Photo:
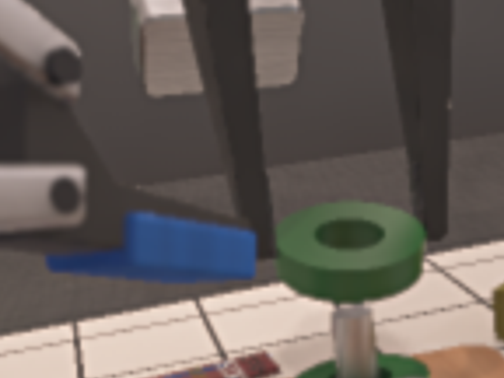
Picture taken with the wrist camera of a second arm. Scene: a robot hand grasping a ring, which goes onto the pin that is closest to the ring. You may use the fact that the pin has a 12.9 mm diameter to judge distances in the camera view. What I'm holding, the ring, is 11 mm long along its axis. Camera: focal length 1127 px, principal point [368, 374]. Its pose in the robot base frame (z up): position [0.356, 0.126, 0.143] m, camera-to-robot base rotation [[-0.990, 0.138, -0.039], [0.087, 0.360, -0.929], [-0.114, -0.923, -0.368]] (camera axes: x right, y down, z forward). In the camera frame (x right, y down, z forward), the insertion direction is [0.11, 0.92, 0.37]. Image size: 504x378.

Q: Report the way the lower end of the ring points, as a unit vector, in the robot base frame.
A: [0.09, -0.22, -0.97]

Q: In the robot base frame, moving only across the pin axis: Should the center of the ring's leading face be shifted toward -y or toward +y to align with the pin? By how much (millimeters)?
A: Unclear from this view: somewhere between 10 mm -y and 4 mm +y. A closer look or another angle would help.

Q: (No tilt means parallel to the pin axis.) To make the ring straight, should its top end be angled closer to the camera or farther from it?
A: It should be angled farther from the camera.

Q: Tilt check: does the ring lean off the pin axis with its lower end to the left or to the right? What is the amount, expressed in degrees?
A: left, 6 degrees

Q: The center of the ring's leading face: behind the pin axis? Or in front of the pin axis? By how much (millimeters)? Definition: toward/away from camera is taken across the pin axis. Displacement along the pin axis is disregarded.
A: Hard to tell from this view: probably between 13 mm in front and 2 mm behind. I'd look again from closer, or from another side.

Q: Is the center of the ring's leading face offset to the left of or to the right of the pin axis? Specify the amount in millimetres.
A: right, 1 mm
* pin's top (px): [351, 312]
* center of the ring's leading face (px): [349, 267]
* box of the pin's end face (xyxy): [329, 304, 372, 319]
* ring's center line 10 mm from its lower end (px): [349, 236]
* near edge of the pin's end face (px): [351, 318]
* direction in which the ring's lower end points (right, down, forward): [0.00, 0.83, 0.56]
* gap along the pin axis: 15 mm
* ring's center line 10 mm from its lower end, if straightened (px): [345, 234]
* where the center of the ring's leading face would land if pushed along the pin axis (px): [355, 314]
